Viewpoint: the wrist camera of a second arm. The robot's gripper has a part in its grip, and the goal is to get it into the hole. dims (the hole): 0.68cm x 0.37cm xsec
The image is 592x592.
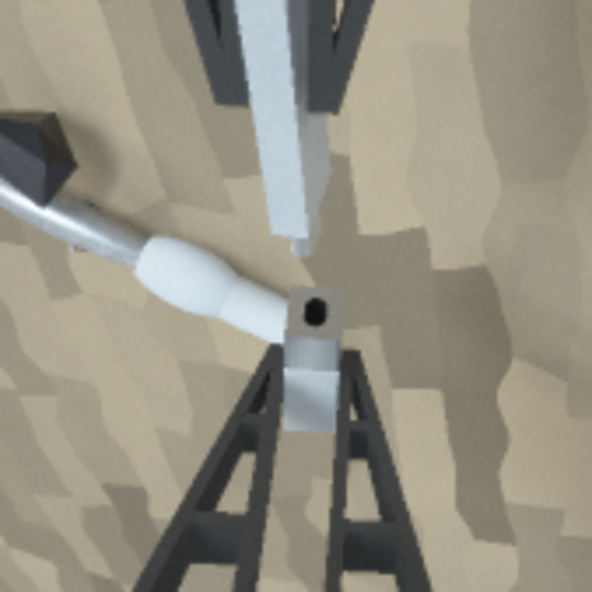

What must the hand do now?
Tilt the part's tail end 5° right and 7° farther from the camera, pivoting on its tip. Turn it 10° counterclockwise, as seen from its tail end. Shift the part 0.0017 m right and 0.0199 m farther from the camera. Then guide it straight in.

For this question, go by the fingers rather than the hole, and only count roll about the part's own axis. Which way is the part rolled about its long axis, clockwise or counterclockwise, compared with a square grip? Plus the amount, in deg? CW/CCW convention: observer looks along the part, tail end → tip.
Hard to tell from this view: somewhere between 25° clockwise and 7° counterclockwise. A closer look or another angle would help.

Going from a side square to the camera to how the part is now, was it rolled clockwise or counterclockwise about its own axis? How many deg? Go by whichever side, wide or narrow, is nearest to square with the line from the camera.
Hard to tell from this view: probably between 25° clockwise and 7° counterclockwise. A closer look or another angle would help.
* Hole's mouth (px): (315, 312)
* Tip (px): (306, 241)
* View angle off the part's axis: 45°
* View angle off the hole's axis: 47°
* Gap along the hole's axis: 0.0304 m
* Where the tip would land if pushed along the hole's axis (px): (301, 405)
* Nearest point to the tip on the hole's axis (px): (322, 151)
